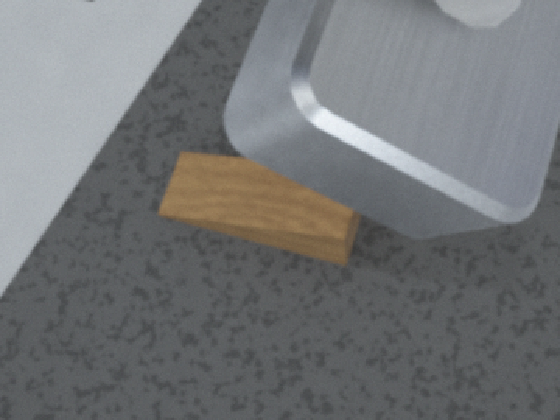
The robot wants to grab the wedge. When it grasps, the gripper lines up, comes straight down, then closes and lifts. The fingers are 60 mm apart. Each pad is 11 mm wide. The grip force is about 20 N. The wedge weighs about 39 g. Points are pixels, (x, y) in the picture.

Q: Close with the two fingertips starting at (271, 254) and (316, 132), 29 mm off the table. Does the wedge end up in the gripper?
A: Yes
